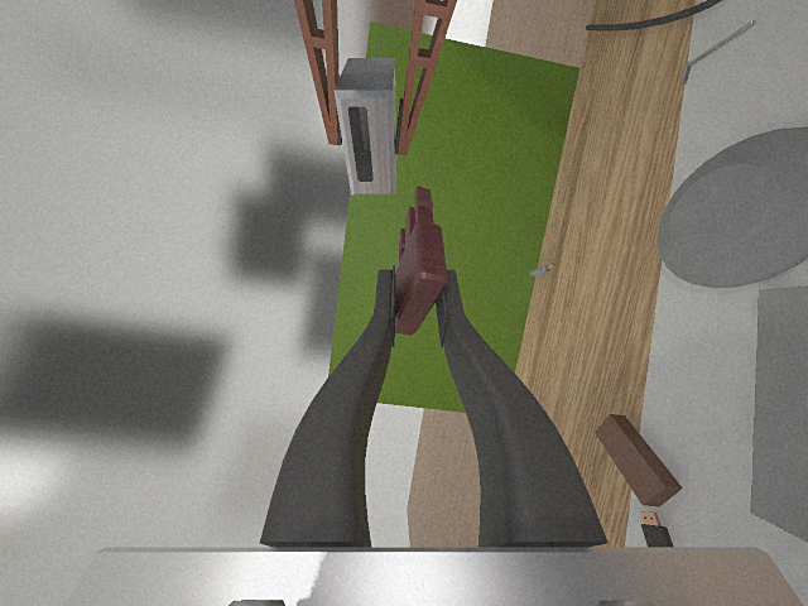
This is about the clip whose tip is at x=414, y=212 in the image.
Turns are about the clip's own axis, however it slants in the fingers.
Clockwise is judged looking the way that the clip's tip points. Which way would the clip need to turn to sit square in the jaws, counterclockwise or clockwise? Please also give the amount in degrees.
Counterclockwise, 18°
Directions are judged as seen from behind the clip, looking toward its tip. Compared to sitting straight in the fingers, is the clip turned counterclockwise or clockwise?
Clockwise
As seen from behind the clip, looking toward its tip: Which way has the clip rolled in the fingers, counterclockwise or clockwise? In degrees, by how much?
Clockwise, 18°
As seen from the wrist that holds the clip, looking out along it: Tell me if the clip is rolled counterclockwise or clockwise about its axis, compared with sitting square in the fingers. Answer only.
Clockwise
